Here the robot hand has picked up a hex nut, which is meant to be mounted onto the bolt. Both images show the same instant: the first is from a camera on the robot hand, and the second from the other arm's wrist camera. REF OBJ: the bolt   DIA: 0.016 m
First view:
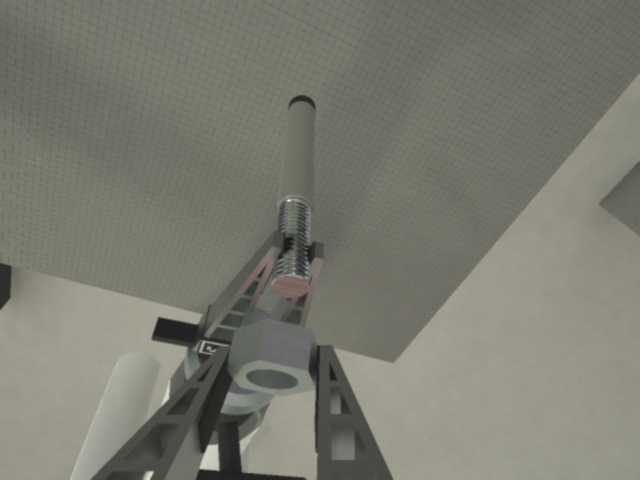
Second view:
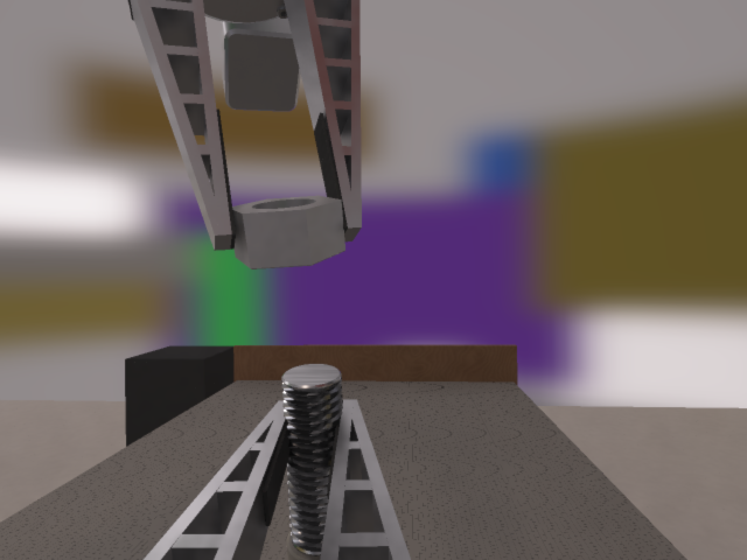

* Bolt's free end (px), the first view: (290, 287)
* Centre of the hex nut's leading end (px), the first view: (278, 339)
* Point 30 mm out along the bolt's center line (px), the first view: (286, 354)
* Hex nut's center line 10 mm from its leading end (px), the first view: (273, 368)
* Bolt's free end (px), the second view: (311, 374)
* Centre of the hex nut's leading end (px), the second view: (290, 254)
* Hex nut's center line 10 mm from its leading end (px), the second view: (285, 217)
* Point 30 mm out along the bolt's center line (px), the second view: (305, 259)
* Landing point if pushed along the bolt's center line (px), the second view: (296, 361)
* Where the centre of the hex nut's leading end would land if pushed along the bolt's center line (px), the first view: (284, 270)
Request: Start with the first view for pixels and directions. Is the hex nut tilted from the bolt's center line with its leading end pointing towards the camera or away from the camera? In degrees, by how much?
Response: 6° towards
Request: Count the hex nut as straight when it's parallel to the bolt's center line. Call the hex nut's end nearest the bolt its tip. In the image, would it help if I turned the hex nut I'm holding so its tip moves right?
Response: No
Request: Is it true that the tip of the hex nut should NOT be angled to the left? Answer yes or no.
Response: no
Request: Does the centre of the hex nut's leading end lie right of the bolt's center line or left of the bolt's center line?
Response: Left
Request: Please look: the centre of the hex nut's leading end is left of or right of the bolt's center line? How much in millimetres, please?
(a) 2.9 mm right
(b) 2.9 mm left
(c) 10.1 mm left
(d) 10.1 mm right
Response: b
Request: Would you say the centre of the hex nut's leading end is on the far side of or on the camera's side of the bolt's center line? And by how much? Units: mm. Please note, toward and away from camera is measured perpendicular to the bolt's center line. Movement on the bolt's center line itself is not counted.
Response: 10.0 mm to the camera's side
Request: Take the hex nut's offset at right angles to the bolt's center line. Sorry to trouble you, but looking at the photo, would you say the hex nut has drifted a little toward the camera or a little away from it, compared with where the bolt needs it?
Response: toward
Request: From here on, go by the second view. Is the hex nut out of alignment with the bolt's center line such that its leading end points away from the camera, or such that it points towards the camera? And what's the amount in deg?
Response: 6° away
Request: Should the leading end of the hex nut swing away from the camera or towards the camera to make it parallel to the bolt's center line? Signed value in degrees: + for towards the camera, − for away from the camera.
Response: 6
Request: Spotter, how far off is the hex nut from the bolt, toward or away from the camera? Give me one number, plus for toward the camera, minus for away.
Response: -9.7 mm
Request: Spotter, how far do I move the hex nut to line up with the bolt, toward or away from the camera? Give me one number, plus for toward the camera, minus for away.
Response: +9.7 mm
